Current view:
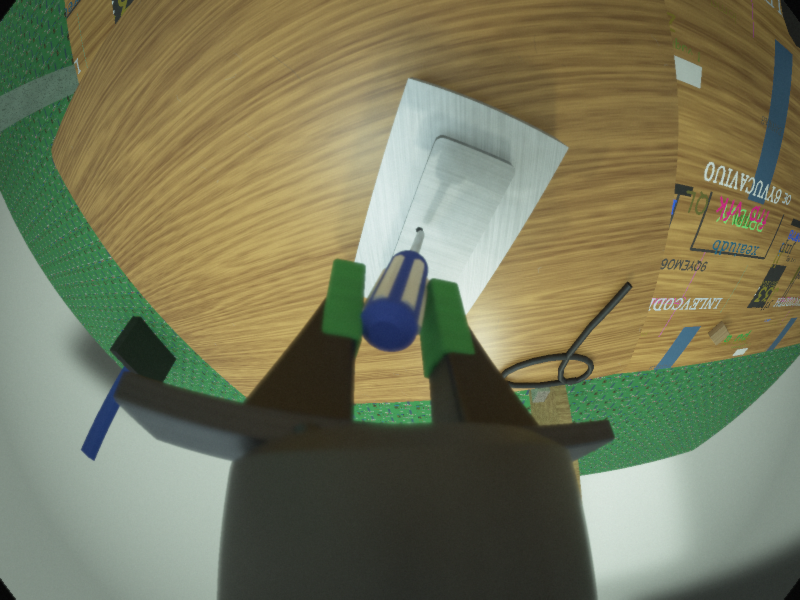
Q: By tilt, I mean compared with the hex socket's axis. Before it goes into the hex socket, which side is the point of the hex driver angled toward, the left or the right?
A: It's angled toward the right.
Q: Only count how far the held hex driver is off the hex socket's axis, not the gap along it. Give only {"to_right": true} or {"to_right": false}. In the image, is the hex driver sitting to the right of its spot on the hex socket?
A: {"to_right": true}
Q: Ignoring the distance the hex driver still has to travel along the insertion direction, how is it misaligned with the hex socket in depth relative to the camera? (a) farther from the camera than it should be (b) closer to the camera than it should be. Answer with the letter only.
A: b
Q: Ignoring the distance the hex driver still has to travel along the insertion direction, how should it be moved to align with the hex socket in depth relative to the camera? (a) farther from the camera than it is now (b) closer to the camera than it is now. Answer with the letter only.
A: a
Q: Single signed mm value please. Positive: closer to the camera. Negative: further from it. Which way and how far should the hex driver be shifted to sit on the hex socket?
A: -2.9
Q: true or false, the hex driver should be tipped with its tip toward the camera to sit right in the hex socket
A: true
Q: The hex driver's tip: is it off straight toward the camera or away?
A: Away, by 17°.
